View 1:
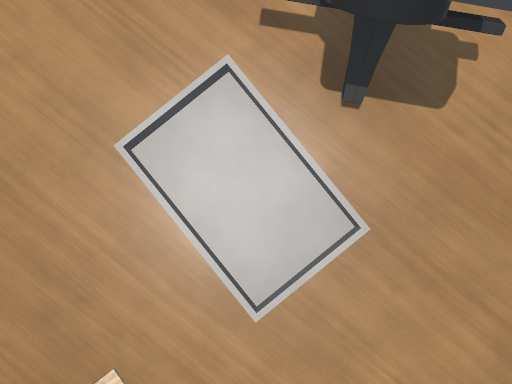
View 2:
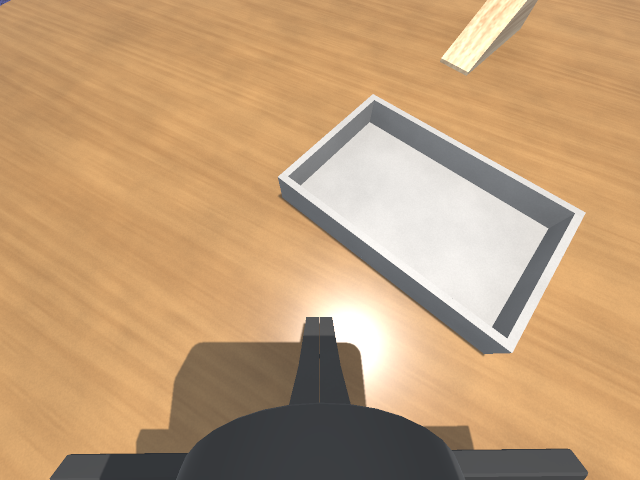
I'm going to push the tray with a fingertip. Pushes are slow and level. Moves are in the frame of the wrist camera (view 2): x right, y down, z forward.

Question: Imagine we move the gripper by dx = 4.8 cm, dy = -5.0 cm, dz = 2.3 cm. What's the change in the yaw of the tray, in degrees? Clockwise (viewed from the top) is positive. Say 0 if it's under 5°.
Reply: 0

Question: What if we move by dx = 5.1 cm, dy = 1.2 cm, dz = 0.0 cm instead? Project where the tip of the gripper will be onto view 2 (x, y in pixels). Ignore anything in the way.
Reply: [429, 351]
